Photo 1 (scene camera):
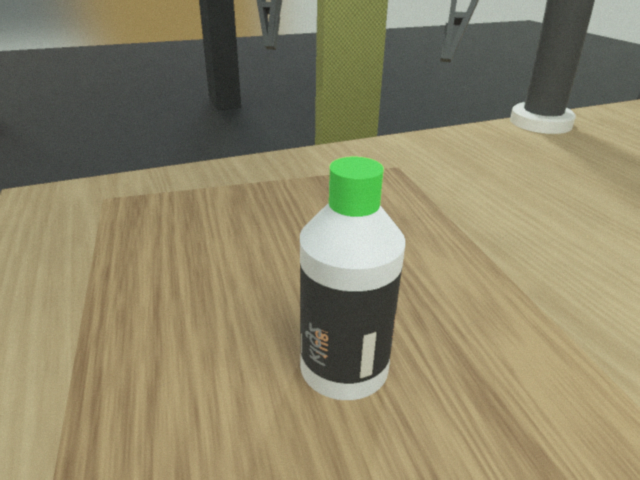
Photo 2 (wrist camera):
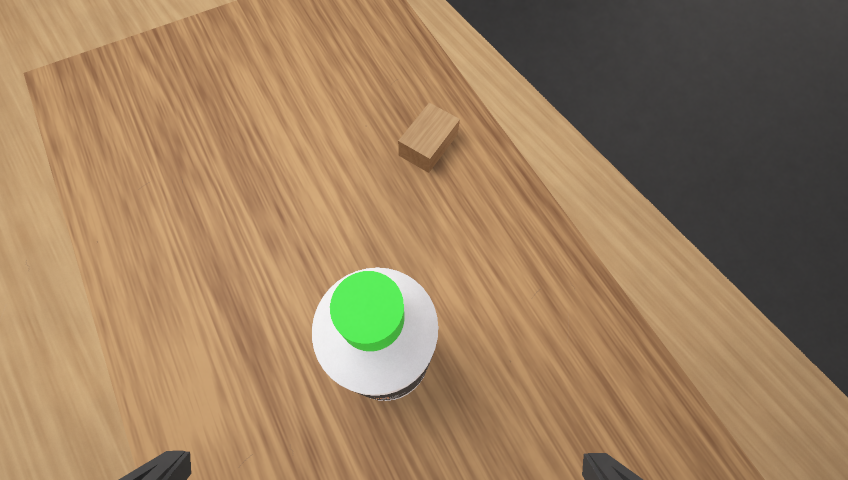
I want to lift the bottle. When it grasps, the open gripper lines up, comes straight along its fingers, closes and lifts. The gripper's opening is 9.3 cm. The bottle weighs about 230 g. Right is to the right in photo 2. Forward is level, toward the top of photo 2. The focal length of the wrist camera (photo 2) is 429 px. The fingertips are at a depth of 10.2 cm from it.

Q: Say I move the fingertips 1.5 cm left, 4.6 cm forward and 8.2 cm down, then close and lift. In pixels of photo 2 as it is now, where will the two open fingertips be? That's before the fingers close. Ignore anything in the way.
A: (263, 329) and (468, 332)

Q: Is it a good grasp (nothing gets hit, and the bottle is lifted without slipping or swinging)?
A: Yes.
